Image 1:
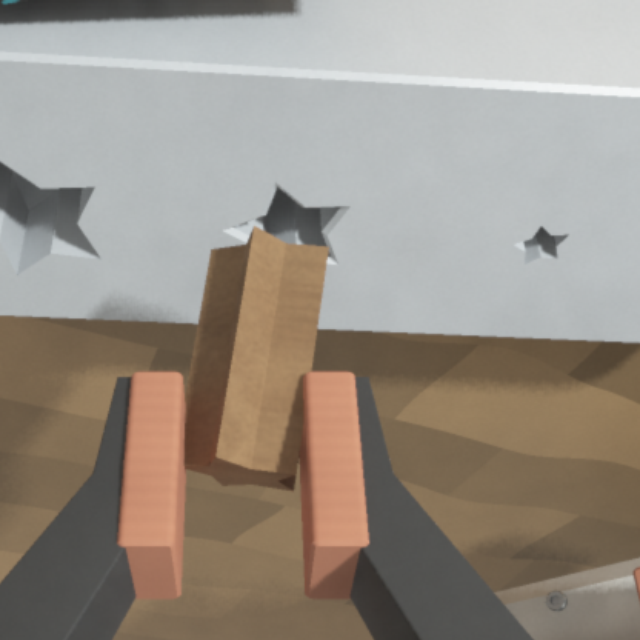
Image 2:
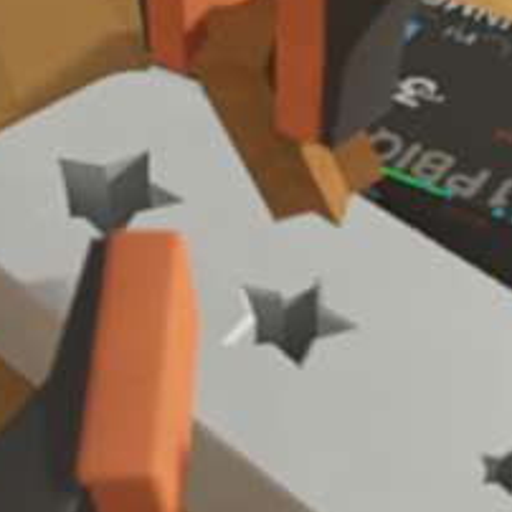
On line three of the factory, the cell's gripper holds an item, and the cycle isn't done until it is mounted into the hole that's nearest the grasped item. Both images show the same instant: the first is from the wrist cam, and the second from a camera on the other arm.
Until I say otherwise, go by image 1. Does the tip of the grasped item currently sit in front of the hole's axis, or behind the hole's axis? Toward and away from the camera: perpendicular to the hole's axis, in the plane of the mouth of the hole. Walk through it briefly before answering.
Image 1: leading end at [274, 257], hole at [290, 234]
Image 2: leading end at [324, 186], hole at [288, 319]
Let g be the gap along the axis, d the offset away from image 1's camera, and s the offset to the right in image 1
s ≈ -2.6 mm
In image 1 it looks 3.3 mm out along the axis: 0.69 g + 0.72 d + 0.01 s = 3.3
In image 2 it looks 20.9 mm out along the axis: 0.71 g - 0.56 d - 0.43 s = 20.9
Solving: g = 17.9 mm, d = -12.6 mm
So: in front
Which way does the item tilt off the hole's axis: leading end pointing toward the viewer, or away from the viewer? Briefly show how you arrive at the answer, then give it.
If it were straight, the item would be seen about 45° from end-on
It's seen about 64° from end-on
Its back end leans 64 - 45 = 19° away from the viewer, so its leading end points toward the viewer
So: toward
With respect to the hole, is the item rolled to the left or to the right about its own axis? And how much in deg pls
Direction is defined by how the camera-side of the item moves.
4 degrees left
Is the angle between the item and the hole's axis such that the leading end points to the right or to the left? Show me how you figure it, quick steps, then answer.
Leading end at [274, 257]
30 mm back along its center line: [244, 447]
If it were straight, that would be at [278, 419]
The difference has a component of 36.7 px to the left
At about 7.19 px/mm, that's 36.7 / 7.19 = 5.1 mm
Its back end leans asin(5.1 / 30) = 10° that way, so its leading end points to the right
So: right
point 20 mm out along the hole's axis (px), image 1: [293, 322]
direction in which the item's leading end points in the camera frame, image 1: [0.15, -0.96, 0.23]
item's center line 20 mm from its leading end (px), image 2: [281, 97]
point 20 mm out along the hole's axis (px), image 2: [288, 224]
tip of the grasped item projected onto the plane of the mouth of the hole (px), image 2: [322, 270]
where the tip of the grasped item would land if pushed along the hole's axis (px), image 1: [272, 176]
